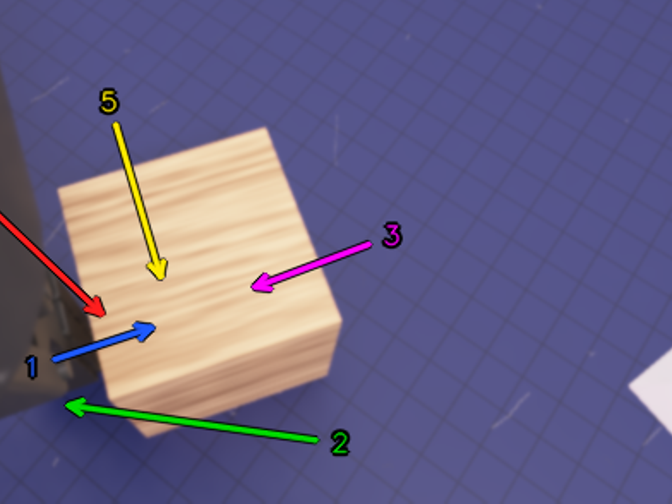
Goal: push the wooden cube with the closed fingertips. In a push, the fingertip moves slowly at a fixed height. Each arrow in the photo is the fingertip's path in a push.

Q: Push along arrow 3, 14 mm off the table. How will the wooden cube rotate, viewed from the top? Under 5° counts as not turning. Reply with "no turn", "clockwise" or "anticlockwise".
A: no turn
